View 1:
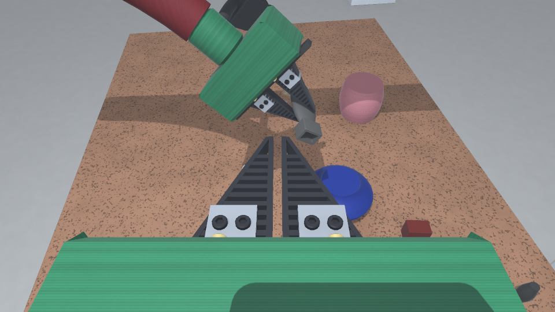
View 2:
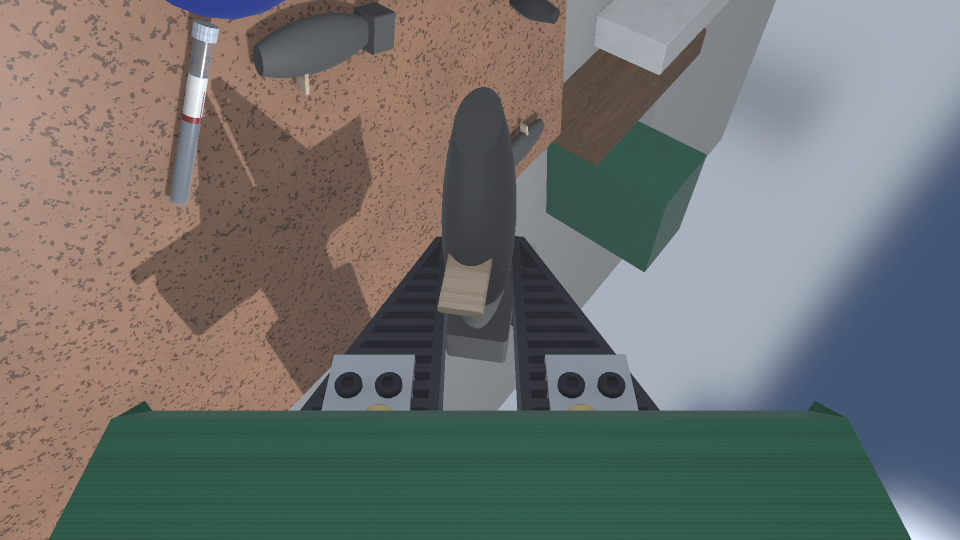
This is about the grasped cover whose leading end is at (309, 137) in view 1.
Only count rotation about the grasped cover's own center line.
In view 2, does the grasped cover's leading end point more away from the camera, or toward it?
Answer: away
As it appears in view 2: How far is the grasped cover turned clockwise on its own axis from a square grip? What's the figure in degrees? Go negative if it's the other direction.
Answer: 8.7
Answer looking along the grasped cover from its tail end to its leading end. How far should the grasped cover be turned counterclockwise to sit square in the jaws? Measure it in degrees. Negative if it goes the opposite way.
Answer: 8.7
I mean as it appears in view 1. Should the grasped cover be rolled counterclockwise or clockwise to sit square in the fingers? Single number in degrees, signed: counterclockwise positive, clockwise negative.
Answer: -8.7
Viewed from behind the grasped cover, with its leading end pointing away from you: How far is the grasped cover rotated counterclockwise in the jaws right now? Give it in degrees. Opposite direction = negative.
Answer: -8.7
